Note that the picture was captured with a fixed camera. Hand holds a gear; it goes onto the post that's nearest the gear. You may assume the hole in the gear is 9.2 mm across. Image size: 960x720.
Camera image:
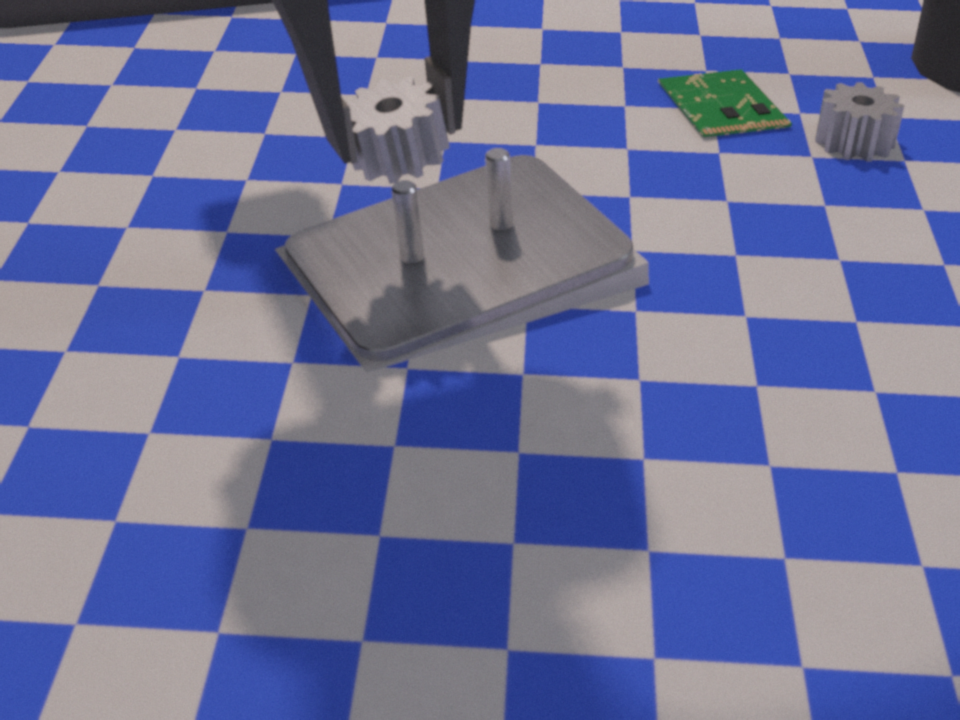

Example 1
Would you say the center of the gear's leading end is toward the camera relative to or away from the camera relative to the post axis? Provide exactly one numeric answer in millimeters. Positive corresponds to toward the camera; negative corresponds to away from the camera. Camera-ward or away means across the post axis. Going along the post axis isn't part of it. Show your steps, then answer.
Leading end at (400, 153), post at (403, 185)
Gap along the axis ≈ 12.8 mm
Pushed straight on, it lands at (404, 187)
Its miss has a component of 1.5 px toward the camera
Scale that way ≈ 1.66 px/mm
Offset = 1.5 / 1.66 = 0.9 mm
So: 0.9
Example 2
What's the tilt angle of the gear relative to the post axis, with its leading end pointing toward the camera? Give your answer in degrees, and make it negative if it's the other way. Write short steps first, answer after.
If it were straight, the gear would be seen about 58° from end-on
It's seen about 57° from end-on
Its tail end leans 58 - 57 = 1° toward the camera, so its leading end points away from the camera
So: -1
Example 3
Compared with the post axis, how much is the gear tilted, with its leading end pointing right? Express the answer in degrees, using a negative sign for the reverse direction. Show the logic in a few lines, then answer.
Leading end at (400, 153)
10 mm back along its center line: (394, 128)
If it were straight, that would be at (397, 127)
The difference has a component of 3.2 px left
At about 3.13 px/mm, that's 3.2 / 3.13 = 1.0 mm
Its tail end leans asin(1.0 / 10) = 6° that way, so its leading end points right
So: 6
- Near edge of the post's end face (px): (404, 191)
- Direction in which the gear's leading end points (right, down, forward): [0.17, 0.72, 0.68]
